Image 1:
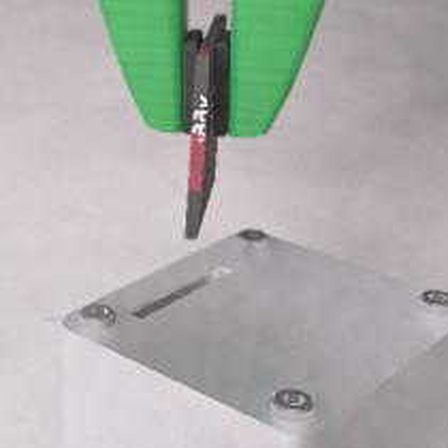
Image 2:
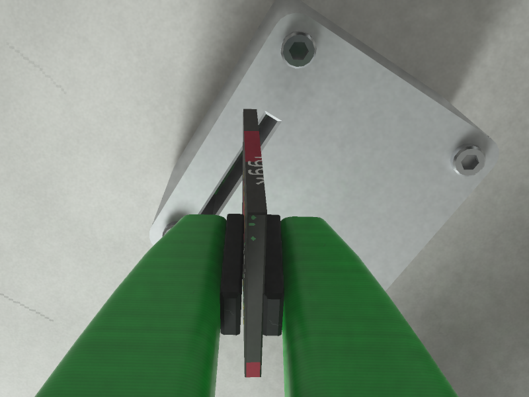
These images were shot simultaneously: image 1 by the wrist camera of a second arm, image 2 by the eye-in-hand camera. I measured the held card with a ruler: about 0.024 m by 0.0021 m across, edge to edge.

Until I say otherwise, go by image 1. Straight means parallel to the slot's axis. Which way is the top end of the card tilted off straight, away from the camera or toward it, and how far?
Toward the camera, 4 degrees

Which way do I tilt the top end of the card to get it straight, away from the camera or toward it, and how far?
Away from the camera, 4 degrees

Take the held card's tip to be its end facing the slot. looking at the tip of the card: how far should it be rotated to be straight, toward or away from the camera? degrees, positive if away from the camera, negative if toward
-4°

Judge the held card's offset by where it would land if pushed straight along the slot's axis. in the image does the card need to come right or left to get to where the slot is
left

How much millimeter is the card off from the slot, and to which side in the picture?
2.9 mm to the right

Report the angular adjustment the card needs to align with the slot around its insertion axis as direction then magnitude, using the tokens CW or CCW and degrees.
CW 31

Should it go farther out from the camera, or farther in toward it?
Farther in toward the camera, 4.2 mm.

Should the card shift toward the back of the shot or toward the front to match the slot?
Toward the front

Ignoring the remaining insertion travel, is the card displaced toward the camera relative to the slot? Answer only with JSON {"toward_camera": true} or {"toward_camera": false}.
{"toward_camera": false}

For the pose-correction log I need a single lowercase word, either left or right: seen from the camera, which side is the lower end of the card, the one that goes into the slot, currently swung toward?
left
